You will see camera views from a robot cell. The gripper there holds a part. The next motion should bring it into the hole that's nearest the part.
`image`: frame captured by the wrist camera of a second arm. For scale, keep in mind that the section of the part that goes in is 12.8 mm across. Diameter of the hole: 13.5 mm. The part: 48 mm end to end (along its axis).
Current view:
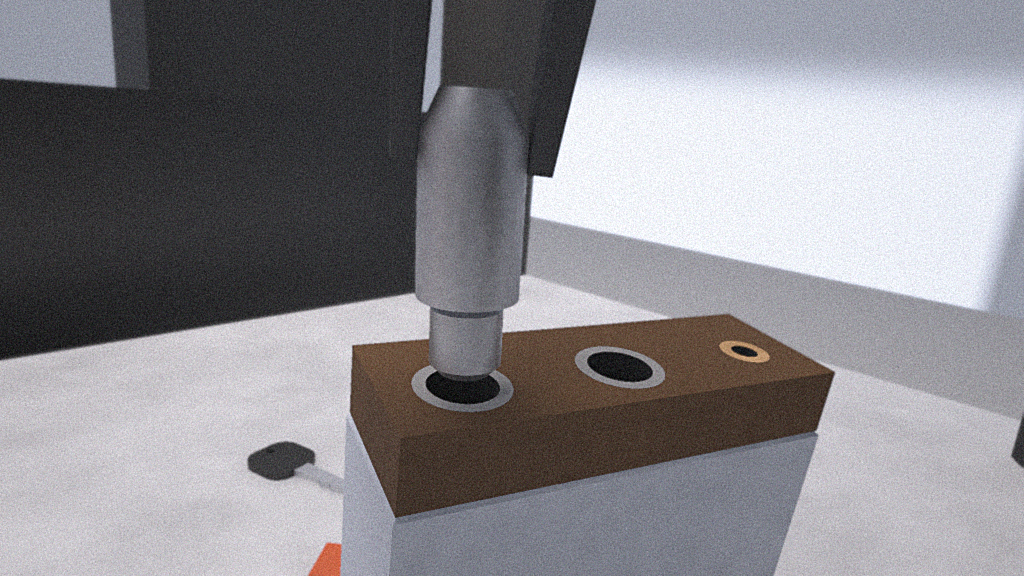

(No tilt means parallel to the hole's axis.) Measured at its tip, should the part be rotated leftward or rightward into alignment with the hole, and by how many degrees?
Leftward, 3°
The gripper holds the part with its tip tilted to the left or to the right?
The tip is tilted to the right.
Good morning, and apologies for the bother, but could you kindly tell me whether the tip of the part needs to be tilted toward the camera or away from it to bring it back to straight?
Away
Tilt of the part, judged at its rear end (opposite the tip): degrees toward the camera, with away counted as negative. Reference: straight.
-4°
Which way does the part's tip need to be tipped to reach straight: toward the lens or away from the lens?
Away from the lens, by 4°.
